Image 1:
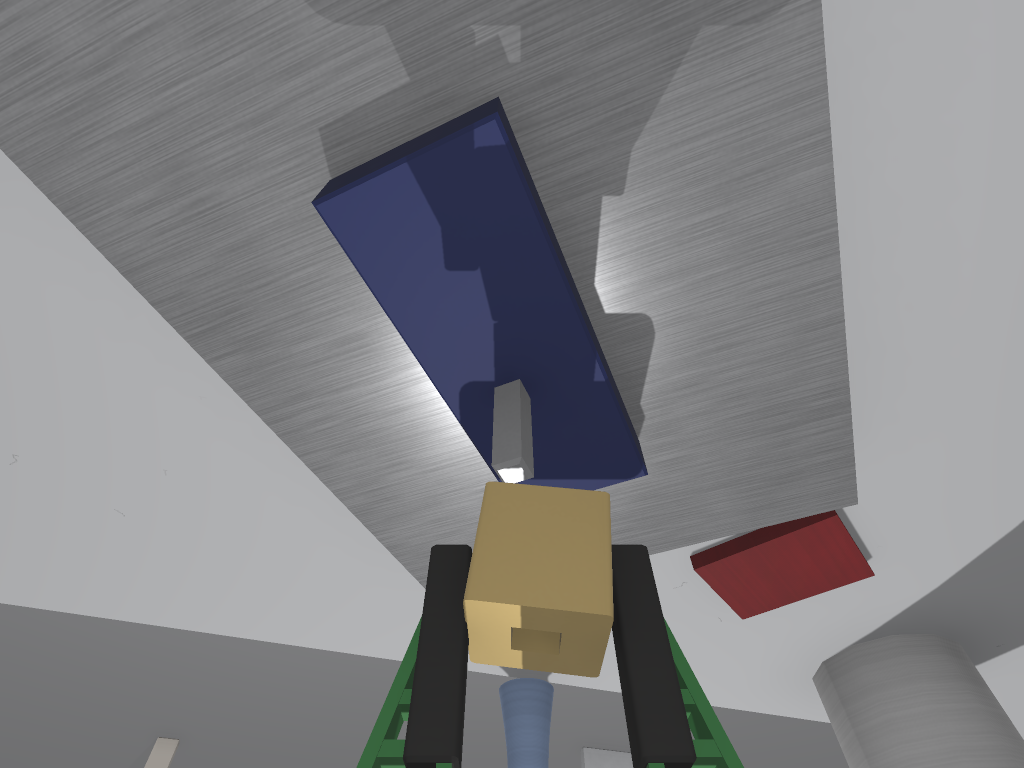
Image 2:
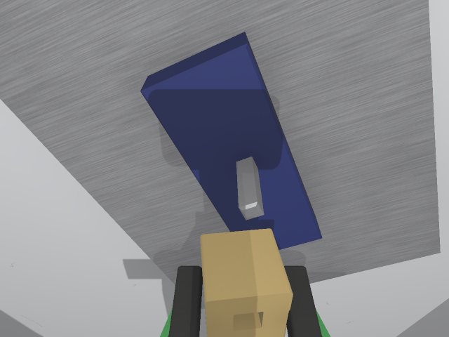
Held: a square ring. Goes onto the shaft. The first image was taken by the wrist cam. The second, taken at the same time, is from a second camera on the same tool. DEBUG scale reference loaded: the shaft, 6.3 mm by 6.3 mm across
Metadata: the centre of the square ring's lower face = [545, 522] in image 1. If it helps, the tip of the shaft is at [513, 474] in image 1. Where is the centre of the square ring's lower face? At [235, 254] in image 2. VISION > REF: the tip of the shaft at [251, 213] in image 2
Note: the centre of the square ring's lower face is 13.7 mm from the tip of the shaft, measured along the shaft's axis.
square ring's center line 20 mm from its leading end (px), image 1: [535, 640]
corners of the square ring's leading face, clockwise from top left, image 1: [485, 479], [610, 490], [597, 559], [489, 548]
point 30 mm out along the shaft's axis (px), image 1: [514, 624]
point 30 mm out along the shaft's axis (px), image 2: [259, 302]
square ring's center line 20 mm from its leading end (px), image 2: [247, 320]
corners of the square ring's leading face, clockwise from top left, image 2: [199, 233], [272, 227], [266, 273], [202, 279]
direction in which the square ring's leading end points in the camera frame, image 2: [-0.12, -0.57, 0.82]
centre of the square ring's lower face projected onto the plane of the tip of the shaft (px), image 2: [234, 220]
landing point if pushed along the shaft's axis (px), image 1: [541, 463]
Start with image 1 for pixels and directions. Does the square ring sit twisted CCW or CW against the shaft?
It sits twisted 24° CW.
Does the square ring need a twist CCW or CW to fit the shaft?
It needs a 24° twist CCW.
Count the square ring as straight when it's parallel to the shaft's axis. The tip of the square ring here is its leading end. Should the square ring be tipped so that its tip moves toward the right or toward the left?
Its tip should move toward the left.
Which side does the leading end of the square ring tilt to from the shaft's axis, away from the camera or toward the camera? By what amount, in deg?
toward, 3°
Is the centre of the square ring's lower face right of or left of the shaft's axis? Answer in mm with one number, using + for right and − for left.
6
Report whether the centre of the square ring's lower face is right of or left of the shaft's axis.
right
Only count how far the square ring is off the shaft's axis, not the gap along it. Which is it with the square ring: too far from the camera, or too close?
Too close to the camera, 3 mm.
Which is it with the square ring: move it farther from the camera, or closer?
Move it farther from the camera, 3 mm.
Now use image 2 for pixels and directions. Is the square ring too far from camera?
Yes
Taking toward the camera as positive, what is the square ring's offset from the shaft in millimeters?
-3 mm
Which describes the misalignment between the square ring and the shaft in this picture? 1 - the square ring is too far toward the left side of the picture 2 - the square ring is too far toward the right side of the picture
1
